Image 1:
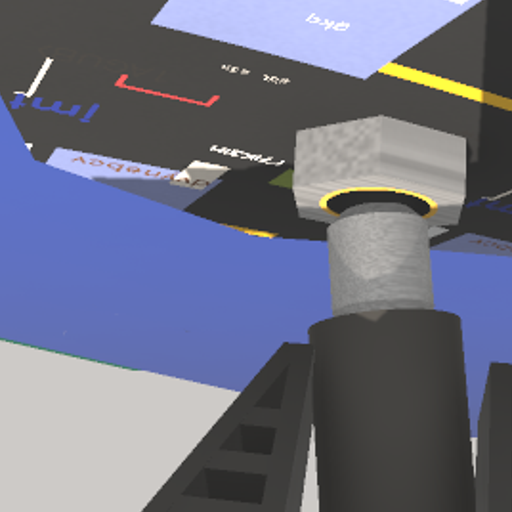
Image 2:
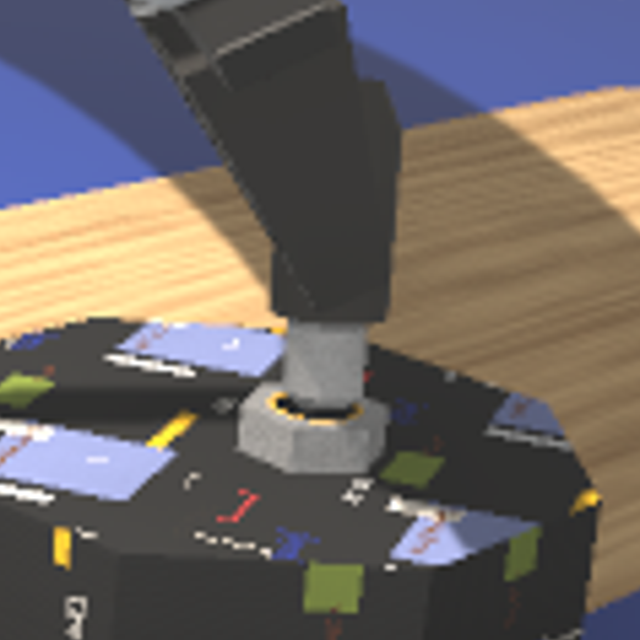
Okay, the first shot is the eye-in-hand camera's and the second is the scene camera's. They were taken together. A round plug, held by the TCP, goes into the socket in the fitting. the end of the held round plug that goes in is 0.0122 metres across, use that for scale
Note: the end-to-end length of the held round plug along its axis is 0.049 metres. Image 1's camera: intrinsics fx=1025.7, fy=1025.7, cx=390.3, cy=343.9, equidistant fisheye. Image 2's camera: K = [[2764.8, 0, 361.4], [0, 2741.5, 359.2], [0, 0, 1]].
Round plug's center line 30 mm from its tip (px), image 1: (394, 460)
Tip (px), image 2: (321, 402)
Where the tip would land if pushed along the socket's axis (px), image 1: (376, 208)
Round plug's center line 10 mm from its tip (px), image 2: (326, 338)
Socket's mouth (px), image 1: (378, 206)
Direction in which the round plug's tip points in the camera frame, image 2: [-0.07, 0.98, 0.21]
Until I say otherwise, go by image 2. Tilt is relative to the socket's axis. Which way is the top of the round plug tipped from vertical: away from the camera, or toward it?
away
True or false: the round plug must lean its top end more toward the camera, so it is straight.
True
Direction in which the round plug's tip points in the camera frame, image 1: [-0.07, -0.98, 0.18]
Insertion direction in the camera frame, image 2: [-0.11, 0.94, 0.31]
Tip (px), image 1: (376, 213)
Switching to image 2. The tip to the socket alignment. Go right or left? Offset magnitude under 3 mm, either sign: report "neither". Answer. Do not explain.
neither
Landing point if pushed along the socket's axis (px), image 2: (321, 406)
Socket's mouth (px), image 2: (315, 406)
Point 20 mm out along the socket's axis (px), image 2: (329, 281)
